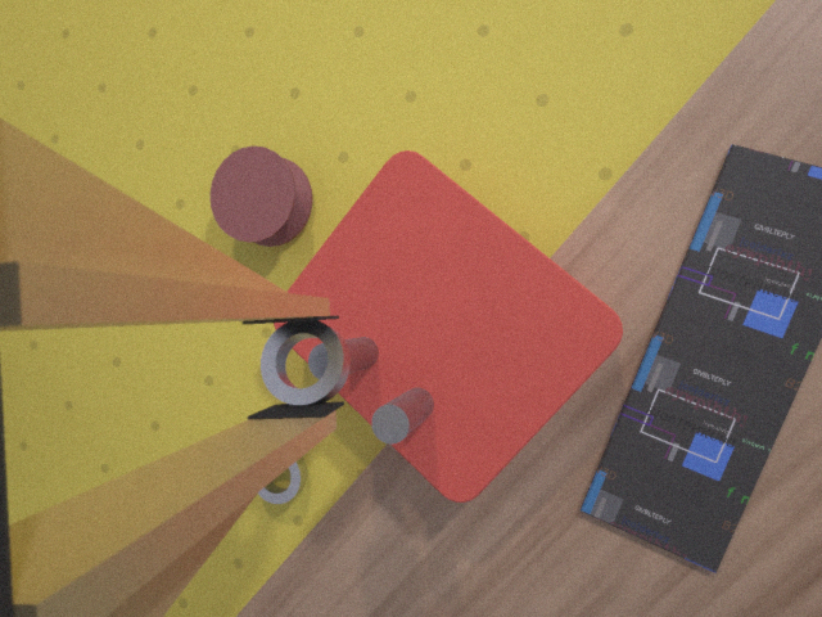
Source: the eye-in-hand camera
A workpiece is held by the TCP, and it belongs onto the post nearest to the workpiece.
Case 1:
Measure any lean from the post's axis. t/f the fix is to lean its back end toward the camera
false
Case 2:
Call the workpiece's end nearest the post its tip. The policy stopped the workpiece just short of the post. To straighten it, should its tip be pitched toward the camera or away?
Its tip should be pitched toward the camera.
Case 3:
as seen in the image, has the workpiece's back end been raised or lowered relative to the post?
it's been raised.
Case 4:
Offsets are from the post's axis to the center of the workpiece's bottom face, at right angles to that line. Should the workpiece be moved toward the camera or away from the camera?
away from the camera
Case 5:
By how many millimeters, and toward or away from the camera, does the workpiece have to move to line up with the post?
1 mm away from the camera.
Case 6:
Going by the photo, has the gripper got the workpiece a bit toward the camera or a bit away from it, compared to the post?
A bit toward the camera, 1 mm.
